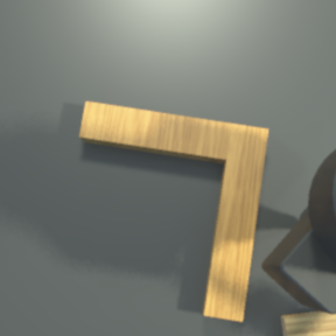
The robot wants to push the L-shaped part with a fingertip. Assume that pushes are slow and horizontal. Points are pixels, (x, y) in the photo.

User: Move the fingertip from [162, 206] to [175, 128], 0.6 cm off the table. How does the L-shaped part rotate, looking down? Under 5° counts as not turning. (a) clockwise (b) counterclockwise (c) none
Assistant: a

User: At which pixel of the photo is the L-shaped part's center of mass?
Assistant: [200, 181]
